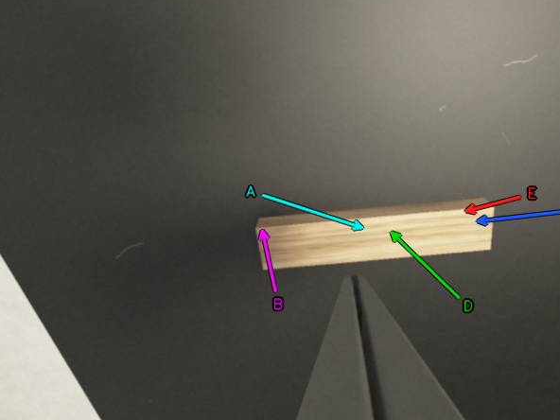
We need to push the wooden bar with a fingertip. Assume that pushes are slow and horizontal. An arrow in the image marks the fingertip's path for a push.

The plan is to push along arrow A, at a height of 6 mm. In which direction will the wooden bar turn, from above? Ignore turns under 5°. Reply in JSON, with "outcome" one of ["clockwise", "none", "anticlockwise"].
{"outcome": "anticlockwise"}
